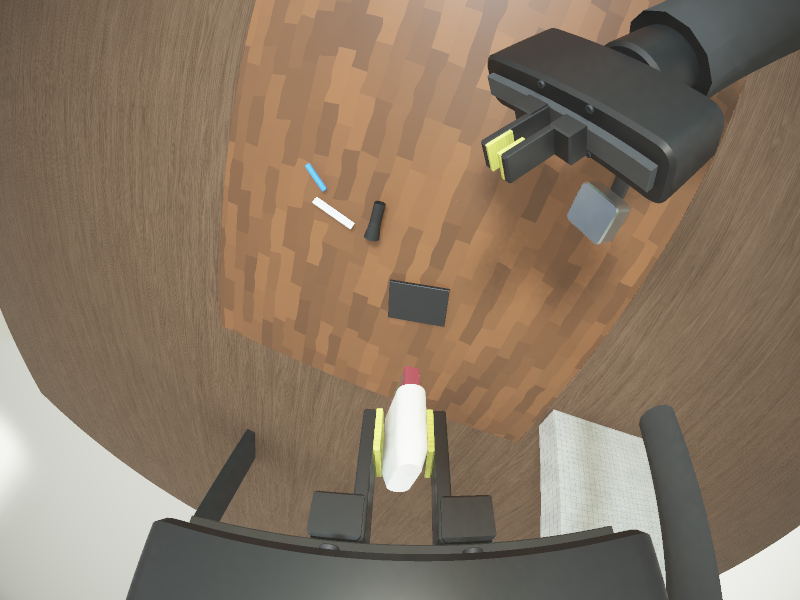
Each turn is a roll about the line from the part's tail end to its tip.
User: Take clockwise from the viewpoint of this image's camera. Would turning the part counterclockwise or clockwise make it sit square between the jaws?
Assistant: counterclockwise

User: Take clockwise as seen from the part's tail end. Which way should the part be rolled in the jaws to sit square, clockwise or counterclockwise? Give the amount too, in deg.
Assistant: counterclockwise, 15.7°

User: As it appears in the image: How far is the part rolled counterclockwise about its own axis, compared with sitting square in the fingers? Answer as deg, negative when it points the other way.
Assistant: -15.7
